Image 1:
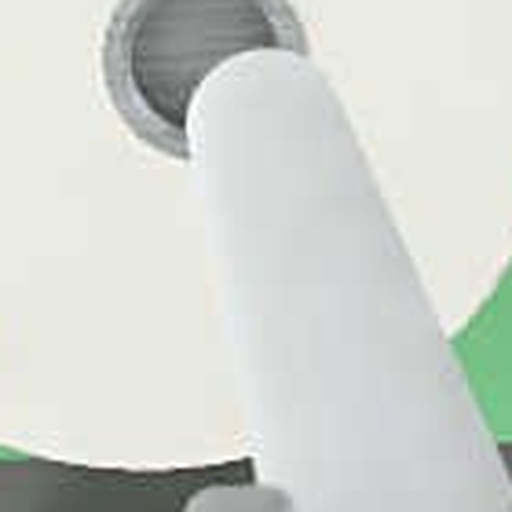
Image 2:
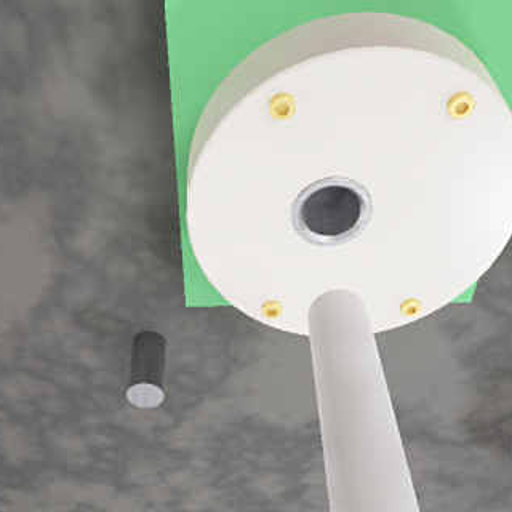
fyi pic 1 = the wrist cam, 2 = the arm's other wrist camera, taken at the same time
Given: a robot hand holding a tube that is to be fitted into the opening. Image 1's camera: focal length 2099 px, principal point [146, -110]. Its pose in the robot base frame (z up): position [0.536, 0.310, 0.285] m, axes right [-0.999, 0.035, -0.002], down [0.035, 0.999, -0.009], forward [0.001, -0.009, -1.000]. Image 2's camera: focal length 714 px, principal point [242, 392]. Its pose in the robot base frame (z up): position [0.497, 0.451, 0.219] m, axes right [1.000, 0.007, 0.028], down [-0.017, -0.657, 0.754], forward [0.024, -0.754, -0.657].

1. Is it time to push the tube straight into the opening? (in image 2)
No. Swing the tube's tail end 13° away from the camera, pivoting on its tip. Shift the tube 3 mm right and 4 mm away from the camera. Then push it straight in.
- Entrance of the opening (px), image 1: [206, 59]
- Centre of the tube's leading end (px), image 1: [265, 124]
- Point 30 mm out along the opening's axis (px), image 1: [214, 80]
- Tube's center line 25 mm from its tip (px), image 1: [297, 223]
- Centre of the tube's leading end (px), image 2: [337, 315]
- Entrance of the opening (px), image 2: [332, 214]
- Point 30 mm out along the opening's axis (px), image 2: [344, 280]
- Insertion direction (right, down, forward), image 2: [-0.03, -0.75, 0.66]
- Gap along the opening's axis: 47 mm
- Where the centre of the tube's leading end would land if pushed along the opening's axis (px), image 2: [318, 206]
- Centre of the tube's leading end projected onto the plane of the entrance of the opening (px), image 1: [243, 83]
